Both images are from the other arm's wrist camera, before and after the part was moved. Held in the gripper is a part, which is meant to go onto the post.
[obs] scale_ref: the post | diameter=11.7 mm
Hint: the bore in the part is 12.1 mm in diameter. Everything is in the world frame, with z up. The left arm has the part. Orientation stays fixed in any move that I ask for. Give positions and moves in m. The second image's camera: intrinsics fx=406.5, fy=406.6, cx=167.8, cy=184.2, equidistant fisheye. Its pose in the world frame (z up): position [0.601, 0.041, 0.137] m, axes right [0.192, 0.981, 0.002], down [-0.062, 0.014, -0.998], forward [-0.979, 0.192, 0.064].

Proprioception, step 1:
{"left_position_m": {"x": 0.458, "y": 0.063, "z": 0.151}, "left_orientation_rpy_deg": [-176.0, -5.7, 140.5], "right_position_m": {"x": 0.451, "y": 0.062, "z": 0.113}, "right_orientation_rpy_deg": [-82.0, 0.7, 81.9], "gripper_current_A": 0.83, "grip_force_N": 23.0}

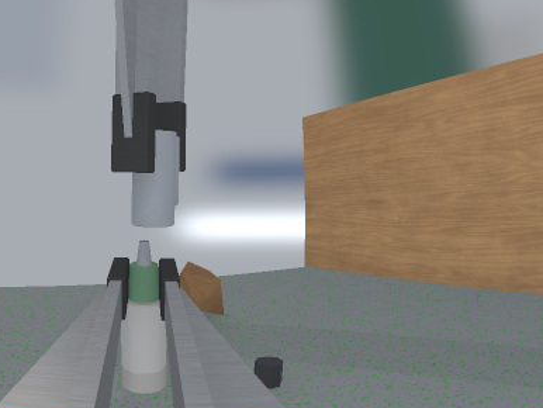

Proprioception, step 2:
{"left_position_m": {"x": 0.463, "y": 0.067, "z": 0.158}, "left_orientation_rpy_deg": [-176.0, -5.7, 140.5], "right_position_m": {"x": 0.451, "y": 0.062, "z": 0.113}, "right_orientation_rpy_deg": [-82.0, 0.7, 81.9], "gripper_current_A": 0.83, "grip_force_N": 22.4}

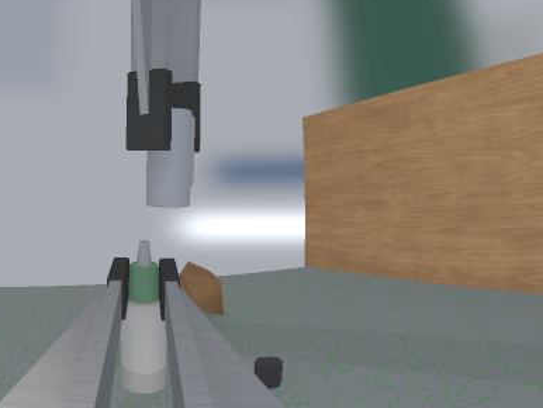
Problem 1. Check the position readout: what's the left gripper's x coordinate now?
0.463 m

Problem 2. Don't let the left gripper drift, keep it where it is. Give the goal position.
{"x": 0.463, "y": 0.067, "z": 0.158}
